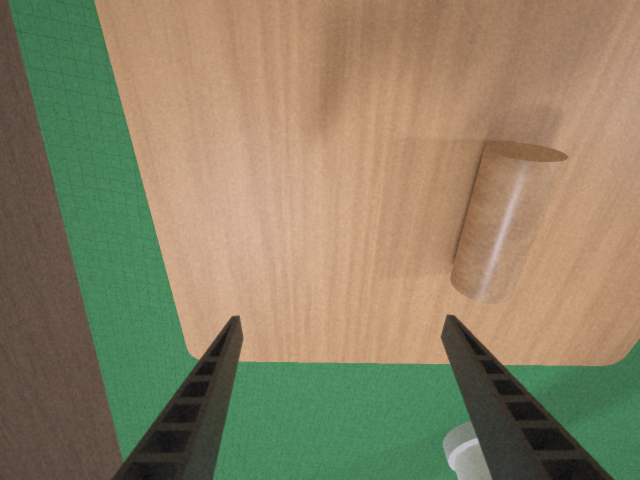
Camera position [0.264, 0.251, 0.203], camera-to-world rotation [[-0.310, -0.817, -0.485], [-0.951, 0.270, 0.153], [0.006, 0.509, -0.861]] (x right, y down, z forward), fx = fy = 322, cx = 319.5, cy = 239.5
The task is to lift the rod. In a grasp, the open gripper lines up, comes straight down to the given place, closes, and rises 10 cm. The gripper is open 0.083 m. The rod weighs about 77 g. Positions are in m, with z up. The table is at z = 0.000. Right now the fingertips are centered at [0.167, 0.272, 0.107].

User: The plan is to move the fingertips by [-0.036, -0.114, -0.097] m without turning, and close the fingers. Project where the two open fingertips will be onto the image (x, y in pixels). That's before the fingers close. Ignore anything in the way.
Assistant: [448, 217] and [571, 217]

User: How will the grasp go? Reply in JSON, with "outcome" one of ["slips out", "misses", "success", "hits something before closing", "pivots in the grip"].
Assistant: {"outcome": "success"}

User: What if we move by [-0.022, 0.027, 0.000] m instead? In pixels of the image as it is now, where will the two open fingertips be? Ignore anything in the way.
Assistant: [209, 373] and [390, 372]

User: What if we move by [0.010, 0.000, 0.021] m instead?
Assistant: [216, 352] and [460, 350]

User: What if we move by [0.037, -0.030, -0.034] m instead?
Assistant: [285, 194] and [477, 194]

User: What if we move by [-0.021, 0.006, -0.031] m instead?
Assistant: [260, 312] and [417, 311]
